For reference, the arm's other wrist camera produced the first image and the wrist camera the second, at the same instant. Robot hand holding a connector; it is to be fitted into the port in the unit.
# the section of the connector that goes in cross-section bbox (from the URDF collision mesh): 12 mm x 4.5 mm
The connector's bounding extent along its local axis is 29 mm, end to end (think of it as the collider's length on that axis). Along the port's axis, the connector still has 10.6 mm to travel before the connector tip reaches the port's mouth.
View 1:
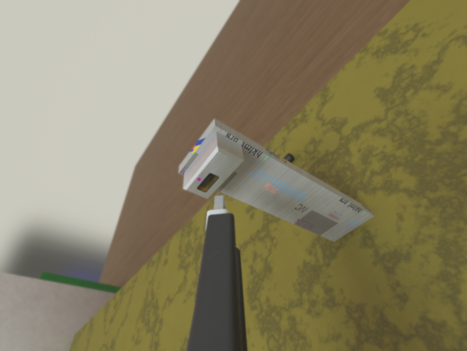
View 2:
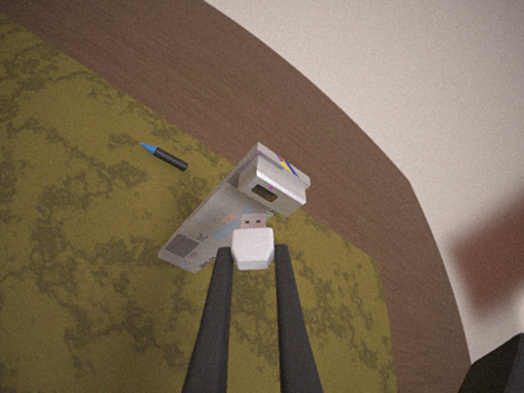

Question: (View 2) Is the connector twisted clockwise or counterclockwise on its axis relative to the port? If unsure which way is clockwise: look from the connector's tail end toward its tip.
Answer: counterclockwise
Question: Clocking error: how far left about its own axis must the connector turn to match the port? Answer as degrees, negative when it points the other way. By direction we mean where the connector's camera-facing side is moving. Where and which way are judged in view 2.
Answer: -42.7
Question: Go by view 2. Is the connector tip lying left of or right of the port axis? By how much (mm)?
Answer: 4.9 mm left
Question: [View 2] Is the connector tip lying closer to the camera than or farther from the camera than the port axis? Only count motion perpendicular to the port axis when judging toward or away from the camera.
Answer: farther
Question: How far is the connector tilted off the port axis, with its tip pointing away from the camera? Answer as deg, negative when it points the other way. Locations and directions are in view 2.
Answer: 4.4
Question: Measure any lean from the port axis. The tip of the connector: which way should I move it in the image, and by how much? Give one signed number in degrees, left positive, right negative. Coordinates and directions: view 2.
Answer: -2.8°
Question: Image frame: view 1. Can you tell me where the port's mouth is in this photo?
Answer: (207, 182)
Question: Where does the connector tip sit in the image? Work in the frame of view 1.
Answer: (220, 203)
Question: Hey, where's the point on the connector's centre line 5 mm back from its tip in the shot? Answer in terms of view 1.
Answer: (220, 210)
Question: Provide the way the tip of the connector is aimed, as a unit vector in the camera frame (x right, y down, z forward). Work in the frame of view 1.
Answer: [-0.01, -0.64, 0.77]
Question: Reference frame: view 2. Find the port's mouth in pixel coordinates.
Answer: (264, 193)
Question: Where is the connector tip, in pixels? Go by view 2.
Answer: (253, 216)
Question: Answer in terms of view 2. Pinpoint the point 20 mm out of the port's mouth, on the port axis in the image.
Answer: (263, 224)
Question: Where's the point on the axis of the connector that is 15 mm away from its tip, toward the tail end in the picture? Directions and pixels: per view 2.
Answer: (252, 239)
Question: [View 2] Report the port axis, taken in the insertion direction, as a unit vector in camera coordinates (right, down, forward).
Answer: [0.04, -0.69, 0.72]
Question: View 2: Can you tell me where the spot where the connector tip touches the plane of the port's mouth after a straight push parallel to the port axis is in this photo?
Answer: (254, 201)
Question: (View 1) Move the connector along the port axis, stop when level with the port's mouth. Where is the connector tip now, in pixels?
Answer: (219, 188)
